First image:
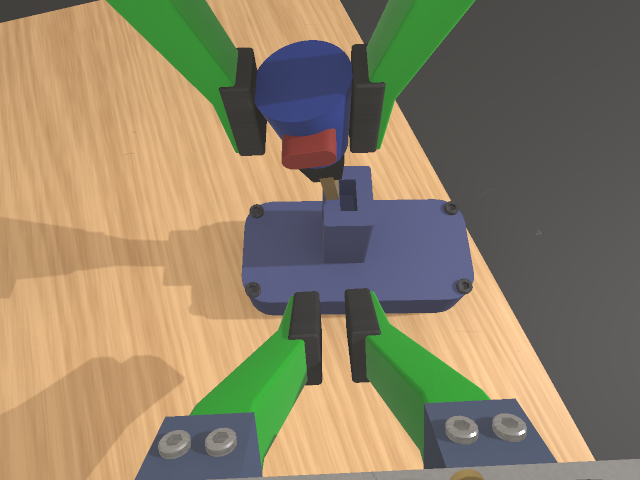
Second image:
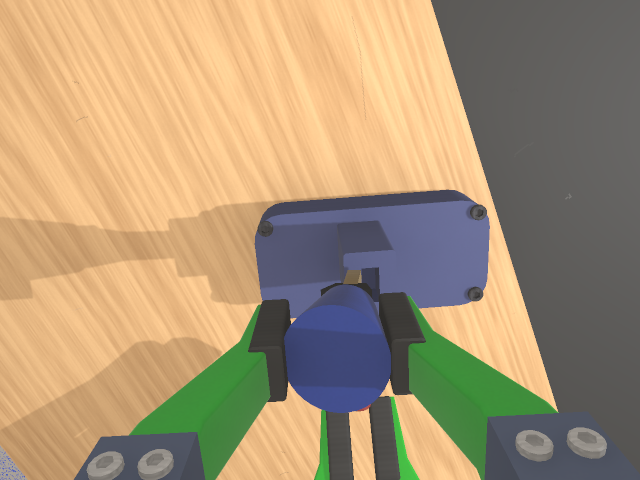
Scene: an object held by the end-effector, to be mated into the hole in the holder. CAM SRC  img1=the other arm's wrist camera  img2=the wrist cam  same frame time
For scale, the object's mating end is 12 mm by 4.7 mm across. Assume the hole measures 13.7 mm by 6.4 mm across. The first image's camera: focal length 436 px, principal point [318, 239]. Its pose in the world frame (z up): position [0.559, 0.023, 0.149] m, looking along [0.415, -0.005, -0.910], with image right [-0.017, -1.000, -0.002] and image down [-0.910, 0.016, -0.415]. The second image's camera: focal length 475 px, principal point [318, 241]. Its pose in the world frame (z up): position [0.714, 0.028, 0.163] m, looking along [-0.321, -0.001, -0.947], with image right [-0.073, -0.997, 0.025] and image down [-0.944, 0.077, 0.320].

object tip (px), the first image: [332, 187]
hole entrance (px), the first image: [348, 195]
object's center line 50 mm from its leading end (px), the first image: [302, 84]
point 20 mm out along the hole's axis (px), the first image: [351, 164]
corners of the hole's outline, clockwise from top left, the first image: [339, 179], [355, 179], [357, 210], [340, 211]
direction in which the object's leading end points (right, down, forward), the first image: [0.19, 0.45, 0.87]
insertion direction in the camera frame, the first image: [0.00, 0.42, 0.91]
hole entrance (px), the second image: [370, 285]
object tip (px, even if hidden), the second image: [355, 285]
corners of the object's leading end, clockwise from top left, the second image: [348, 270], [360, 270], [362, 300], [349, 300]
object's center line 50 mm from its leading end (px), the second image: [336, 356]
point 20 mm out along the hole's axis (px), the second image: [378, 310]
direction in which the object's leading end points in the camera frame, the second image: [0.17, -0.28, 0.95]
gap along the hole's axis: 0.0029 m
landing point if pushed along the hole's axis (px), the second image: [354, 281]
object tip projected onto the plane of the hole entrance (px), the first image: [332, 191]
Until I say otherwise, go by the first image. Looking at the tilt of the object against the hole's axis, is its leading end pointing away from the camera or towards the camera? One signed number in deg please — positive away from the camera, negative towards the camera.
-2
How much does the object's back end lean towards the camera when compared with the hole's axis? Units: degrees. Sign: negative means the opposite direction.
-2
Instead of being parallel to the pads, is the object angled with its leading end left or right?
right
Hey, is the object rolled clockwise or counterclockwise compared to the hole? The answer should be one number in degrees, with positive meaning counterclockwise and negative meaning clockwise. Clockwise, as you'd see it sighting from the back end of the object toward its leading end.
0
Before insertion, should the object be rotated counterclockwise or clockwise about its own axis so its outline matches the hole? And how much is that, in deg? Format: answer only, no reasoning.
0°
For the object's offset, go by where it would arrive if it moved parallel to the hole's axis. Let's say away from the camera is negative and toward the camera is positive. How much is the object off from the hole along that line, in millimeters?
-1.2 mm
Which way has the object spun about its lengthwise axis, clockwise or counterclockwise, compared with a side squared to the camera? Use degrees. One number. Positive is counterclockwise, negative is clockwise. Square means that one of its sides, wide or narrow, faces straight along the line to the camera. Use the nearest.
-12
